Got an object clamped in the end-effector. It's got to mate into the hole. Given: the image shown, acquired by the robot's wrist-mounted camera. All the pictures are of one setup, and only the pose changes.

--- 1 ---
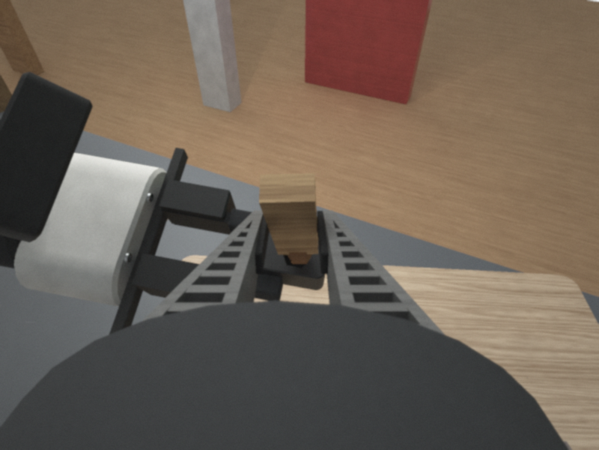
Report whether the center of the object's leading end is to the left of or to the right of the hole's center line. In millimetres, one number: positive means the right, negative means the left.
1.7

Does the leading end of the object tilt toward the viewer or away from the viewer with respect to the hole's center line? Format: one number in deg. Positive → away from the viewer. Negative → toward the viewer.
-0.5
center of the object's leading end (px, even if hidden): (300, 254)

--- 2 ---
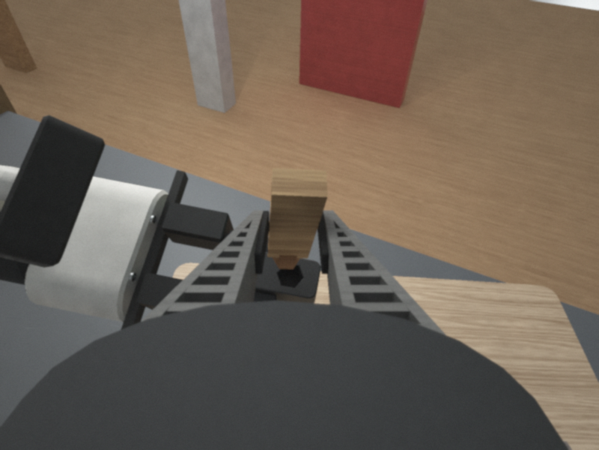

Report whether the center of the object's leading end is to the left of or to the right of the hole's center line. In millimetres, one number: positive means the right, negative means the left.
-1.8

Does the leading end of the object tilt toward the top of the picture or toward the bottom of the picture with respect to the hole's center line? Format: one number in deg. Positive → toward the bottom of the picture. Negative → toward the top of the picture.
4.6
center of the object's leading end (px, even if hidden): (285, 260)

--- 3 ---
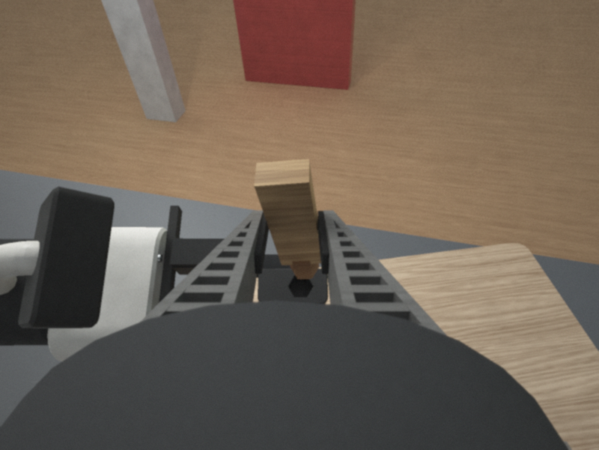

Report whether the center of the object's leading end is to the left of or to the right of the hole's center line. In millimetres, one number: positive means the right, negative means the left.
2.0

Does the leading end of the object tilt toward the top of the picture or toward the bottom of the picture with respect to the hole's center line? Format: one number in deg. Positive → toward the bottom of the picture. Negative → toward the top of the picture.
13.7
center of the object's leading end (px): (306, 270)

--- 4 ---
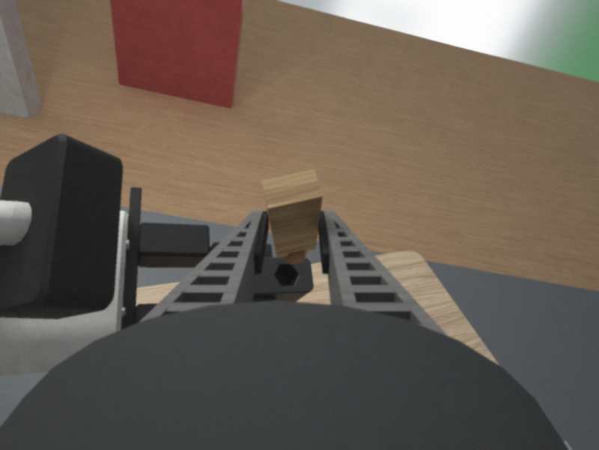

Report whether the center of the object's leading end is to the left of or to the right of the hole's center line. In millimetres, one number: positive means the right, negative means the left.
-5.4

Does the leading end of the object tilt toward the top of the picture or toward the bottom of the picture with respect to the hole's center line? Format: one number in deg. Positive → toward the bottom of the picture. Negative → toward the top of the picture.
-3.0
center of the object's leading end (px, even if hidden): (294, 253)

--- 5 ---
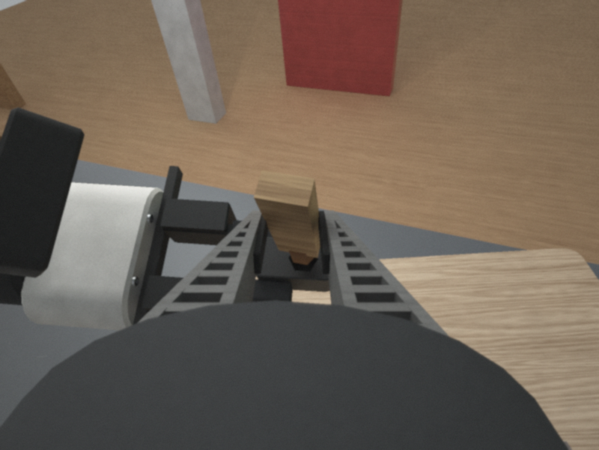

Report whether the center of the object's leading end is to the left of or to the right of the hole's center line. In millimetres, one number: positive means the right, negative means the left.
0.5

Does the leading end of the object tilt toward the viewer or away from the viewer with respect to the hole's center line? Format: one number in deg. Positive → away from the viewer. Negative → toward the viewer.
-0.5
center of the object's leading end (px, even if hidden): (303, 254)

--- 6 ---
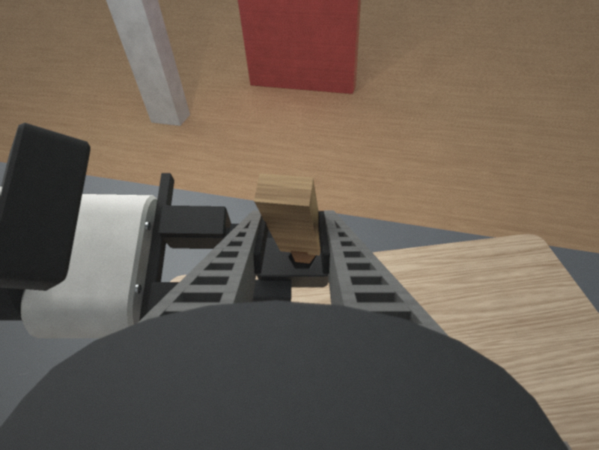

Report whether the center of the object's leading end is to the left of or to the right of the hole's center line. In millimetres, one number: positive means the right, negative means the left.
1.2

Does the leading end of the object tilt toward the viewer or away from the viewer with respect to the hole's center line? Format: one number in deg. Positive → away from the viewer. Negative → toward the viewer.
0.7
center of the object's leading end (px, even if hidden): (304, 253)

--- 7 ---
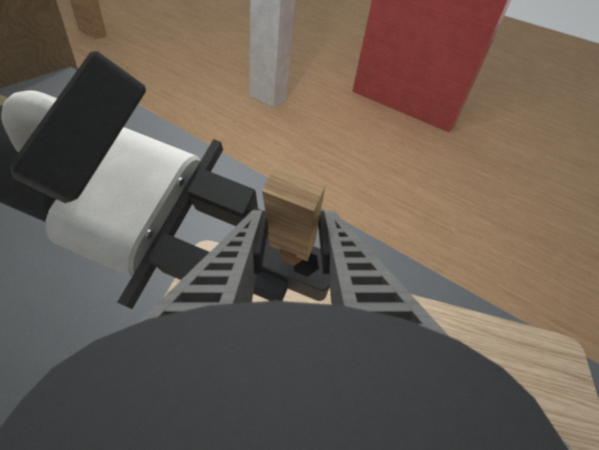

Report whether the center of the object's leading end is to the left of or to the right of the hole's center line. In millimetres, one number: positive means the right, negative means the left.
-6.7

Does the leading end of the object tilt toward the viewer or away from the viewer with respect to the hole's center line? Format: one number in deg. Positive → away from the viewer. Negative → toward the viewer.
0.2
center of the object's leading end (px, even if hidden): (292, 254)

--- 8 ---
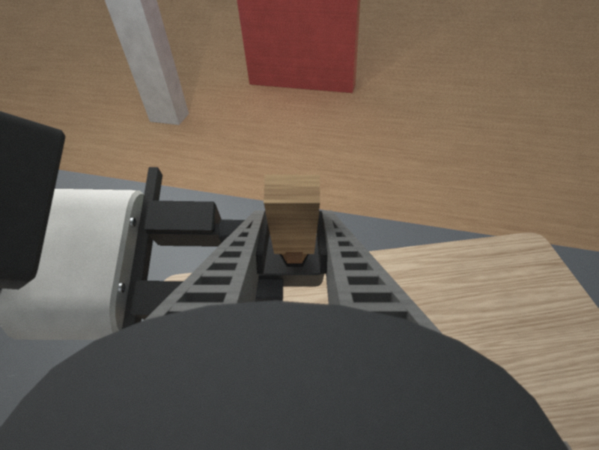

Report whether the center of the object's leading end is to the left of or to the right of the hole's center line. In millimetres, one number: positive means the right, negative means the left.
0.0

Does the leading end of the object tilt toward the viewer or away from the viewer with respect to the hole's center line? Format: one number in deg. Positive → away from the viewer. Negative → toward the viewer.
0.0
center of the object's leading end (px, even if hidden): (294, 253)
